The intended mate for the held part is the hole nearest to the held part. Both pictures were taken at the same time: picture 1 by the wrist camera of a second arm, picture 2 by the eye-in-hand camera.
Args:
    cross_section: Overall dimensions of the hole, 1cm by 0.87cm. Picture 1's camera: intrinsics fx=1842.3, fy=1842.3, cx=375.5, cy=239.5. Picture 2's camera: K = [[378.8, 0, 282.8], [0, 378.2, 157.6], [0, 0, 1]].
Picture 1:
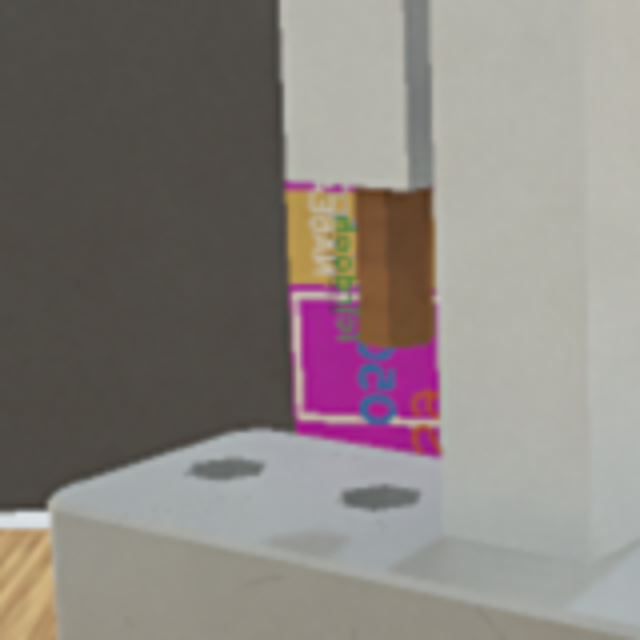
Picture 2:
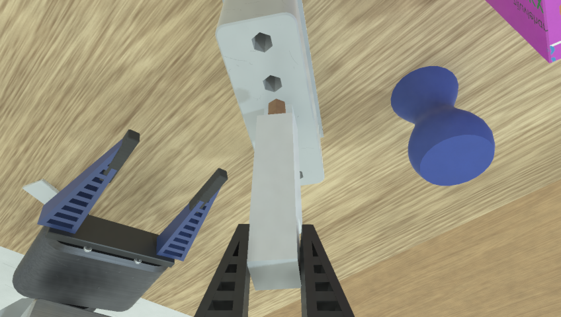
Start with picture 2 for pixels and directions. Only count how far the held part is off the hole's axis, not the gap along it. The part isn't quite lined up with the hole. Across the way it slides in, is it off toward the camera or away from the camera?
away
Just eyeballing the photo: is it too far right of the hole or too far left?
It's too far right.
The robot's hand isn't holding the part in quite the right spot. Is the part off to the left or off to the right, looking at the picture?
It's off to the right.
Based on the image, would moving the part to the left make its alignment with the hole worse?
No
